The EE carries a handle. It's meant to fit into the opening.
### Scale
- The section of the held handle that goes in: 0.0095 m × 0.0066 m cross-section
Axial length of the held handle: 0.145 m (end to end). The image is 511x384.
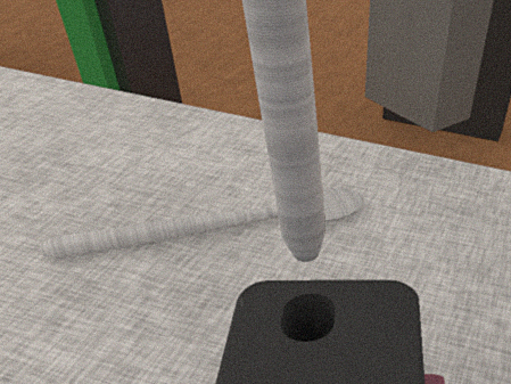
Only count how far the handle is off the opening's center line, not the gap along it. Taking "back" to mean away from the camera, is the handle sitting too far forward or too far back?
too far back

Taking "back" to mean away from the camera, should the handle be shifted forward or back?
forward

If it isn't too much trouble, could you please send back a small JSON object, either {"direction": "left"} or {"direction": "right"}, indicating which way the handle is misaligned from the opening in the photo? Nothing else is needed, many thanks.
{"direction": "right"}
